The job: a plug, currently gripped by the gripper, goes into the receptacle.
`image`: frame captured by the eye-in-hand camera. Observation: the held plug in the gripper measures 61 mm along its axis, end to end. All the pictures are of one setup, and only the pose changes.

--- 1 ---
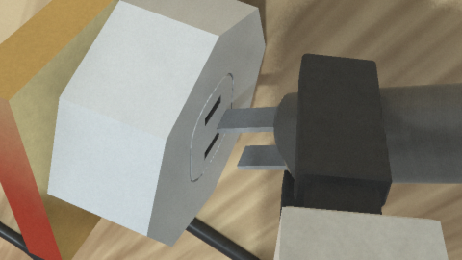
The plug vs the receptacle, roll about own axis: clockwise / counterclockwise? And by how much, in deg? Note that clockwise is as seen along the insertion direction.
1° clockwise
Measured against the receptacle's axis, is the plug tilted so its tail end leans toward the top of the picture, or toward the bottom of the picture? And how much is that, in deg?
19° up
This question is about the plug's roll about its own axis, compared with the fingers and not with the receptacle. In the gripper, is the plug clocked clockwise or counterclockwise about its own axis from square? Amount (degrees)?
6° counterclockwise
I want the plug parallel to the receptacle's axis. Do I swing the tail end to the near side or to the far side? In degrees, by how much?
20° to the far side
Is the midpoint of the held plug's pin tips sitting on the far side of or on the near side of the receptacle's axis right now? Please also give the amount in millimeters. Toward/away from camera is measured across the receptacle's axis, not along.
8 mm to the far side
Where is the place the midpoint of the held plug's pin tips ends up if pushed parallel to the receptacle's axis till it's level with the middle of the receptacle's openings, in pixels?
(218, 134)
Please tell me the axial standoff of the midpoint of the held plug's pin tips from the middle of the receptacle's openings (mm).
3

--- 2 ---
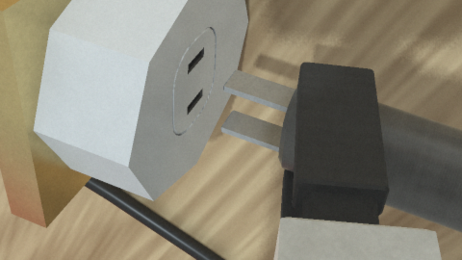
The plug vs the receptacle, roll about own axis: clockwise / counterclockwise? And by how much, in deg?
1° counterclockwise
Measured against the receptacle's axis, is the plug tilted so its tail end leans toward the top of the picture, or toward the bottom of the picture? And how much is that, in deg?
0°
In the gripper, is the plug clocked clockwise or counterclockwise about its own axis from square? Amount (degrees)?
1° counterclockwise
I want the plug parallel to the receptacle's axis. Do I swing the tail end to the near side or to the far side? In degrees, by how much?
0°
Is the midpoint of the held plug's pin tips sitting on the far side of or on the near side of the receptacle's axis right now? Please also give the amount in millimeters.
2 mm to the near side
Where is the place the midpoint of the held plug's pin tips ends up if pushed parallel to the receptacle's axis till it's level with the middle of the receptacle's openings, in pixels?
(190, 88)
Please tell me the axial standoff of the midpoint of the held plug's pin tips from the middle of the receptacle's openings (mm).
9

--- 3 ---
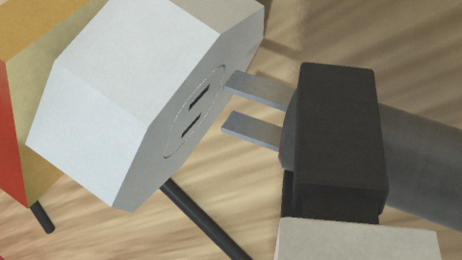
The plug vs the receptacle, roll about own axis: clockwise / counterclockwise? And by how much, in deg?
9° clockwise
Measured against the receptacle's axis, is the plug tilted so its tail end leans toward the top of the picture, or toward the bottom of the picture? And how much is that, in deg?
14° up
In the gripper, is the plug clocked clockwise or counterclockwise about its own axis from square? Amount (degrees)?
0°
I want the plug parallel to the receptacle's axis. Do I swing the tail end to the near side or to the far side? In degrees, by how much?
8° to the far side
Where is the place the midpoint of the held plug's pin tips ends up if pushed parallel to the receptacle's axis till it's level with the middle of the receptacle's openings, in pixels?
(209, 88)
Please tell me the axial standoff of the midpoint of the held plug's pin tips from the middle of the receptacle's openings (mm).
5

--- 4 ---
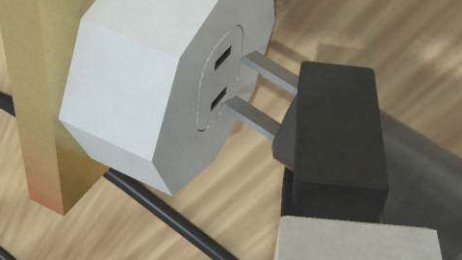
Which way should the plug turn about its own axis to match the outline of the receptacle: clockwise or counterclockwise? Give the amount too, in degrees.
19° counterclockwise
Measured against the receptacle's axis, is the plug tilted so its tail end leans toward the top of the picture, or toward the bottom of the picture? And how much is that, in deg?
9° down
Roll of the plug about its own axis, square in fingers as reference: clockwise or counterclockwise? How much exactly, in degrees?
20° clockwise
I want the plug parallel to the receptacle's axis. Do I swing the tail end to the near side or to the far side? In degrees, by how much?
1° to the far side
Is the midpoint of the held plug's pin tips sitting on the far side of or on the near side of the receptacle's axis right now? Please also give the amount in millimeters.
1 mm to the near side
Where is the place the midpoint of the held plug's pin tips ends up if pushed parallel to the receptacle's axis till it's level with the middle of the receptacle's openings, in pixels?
(222, 72)
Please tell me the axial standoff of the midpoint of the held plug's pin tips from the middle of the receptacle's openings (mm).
4

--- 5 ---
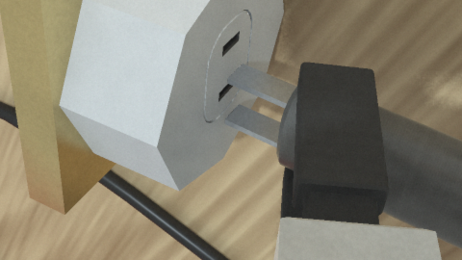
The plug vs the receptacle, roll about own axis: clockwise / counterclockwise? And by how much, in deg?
3° counterclockwise
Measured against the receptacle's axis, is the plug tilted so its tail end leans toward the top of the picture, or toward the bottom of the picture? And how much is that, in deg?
2° down
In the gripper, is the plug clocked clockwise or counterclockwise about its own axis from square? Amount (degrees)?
0°
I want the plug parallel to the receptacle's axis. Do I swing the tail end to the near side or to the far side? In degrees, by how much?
2° to the far side
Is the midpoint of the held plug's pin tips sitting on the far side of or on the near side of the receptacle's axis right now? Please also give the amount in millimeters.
7 mm to the far side
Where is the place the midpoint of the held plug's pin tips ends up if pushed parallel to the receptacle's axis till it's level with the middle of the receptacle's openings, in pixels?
(229, 92)
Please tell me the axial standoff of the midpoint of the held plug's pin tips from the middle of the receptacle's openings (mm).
1

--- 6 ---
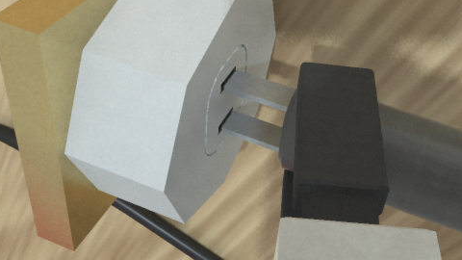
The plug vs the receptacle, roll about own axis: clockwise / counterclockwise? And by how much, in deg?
0°
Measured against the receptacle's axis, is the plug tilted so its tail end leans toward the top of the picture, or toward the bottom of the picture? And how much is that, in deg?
0°
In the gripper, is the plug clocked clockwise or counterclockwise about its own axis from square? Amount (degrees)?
0°
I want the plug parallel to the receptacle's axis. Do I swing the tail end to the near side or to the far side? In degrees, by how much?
0°
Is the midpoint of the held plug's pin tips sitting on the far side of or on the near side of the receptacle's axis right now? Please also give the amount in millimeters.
0 mm
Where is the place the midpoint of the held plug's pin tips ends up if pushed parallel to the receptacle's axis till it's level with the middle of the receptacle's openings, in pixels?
(227, 100)
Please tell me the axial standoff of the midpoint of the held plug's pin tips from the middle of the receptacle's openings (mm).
0
